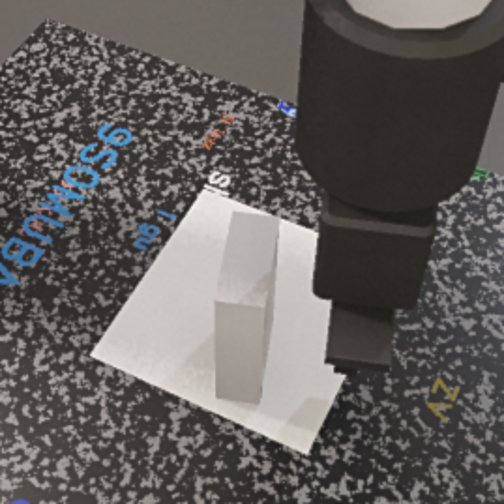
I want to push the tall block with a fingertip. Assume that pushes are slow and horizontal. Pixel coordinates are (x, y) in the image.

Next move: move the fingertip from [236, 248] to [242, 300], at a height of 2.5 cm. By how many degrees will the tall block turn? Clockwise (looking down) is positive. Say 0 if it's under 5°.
0
